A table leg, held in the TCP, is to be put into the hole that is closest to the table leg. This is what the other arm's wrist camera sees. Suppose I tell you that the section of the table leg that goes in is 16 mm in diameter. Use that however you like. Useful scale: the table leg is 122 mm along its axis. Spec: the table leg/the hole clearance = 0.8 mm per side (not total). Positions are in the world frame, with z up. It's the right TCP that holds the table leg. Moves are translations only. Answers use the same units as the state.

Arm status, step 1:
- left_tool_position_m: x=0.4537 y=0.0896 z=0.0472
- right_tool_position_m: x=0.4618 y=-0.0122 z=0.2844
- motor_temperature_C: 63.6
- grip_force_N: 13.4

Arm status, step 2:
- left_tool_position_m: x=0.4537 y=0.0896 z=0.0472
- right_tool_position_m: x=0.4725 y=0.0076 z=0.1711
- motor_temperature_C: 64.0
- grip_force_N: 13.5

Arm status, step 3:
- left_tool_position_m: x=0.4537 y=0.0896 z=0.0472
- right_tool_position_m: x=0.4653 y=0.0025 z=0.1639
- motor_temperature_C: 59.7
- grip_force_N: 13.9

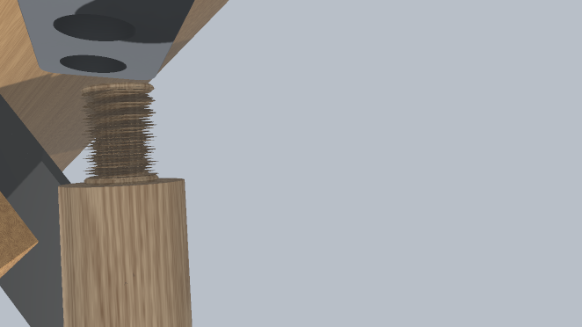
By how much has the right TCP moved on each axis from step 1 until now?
x=0.0035 y=0.0147 z=-0.1205

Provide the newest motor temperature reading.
59.7 C

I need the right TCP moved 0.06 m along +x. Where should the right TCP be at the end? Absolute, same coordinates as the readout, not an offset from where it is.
x=0.5253 y=0.0025 z=0.1639
